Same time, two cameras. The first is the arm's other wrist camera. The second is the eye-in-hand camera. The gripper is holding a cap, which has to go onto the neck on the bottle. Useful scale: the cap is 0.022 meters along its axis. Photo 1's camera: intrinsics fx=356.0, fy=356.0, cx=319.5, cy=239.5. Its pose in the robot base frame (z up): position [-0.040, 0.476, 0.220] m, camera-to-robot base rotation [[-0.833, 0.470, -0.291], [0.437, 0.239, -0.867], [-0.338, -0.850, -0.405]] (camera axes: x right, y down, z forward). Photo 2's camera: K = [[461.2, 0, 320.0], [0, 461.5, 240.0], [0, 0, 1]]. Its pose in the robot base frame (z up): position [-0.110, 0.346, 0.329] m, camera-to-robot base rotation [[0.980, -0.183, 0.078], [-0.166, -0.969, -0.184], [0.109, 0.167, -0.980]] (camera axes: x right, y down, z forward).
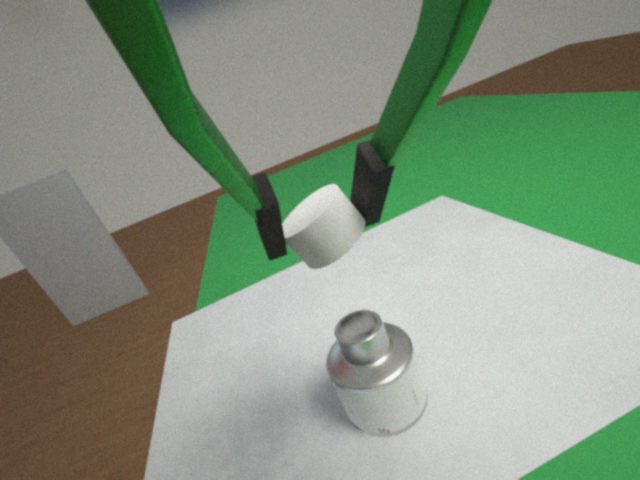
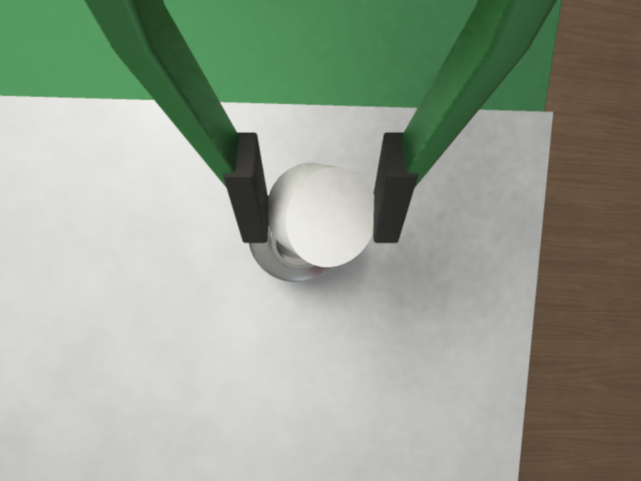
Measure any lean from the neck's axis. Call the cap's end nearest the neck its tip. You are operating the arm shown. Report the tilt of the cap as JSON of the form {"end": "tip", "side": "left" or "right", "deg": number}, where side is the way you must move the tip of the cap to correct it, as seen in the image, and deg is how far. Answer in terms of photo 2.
{"end": "tip", "side": "right", "deg": 19}
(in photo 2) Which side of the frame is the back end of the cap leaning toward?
Right
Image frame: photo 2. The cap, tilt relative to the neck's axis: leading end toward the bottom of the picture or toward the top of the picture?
Up
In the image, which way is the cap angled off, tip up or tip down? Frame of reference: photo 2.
Tip up
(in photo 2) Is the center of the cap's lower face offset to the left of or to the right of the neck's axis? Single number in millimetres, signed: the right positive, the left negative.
-0.6
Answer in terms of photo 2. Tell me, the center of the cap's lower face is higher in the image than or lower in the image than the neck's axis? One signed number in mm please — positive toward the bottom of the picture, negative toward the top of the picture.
-26.5
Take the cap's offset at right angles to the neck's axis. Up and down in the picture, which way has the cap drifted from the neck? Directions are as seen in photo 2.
Up
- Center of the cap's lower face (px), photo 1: [335, 241]
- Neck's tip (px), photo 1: [357, 325]
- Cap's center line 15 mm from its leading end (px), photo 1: [316, 220]
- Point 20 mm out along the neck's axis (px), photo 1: [347, 301]
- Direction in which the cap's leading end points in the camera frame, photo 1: [0.63, 0.69, 0.37]
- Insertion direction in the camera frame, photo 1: [0.34, 0.85, 0.40]
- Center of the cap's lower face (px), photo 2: [309, 208]
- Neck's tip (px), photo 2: [299, 242]
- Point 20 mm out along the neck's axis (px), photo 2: [301, 248]
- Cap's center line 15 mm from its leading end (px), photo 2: [325, 214]
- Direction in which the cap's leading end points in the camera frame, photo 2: [-0.42, -0.22, 0.88]
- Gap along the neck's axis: 73.8 mm
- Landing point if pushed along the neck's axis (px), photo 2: [297, 195]
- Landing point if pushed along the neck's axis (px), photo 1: [375, 349]
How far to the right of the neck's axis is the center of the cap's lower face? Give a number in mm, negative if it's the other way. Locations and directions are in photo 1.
5.4
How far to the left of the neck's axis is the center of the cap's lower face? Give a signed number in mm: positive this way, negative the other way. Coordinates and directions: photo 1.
-5.4
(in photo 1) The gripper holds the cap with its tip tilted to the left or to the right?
The tip is tilted to the right.
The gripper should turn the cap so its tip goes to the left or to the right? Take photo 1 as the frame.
So the tip goes to the left.
